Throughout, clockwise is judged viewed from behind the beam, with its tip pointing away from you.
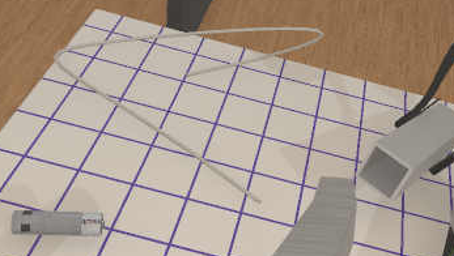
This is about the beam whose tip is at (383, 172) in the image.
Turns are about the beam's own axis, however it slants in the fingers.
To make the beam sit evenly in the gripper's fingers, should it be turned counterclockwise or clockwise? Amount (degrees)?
19.4° counterclockwise
